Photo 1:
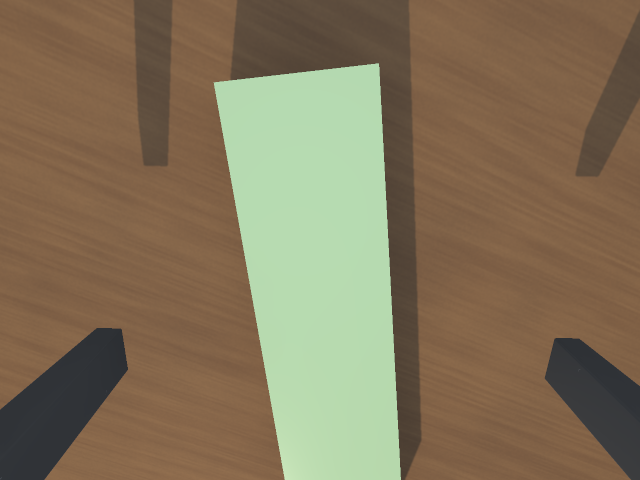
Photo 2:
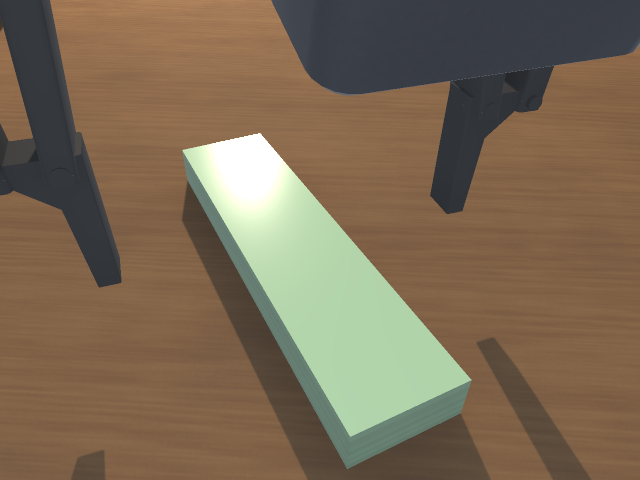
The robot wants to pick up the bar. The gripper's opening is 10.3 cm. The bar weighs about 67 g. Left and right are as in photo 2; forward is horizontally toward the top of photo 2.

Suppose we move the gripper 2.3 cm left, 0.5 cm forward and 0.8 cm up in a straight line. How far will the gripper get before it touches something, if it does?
All the way
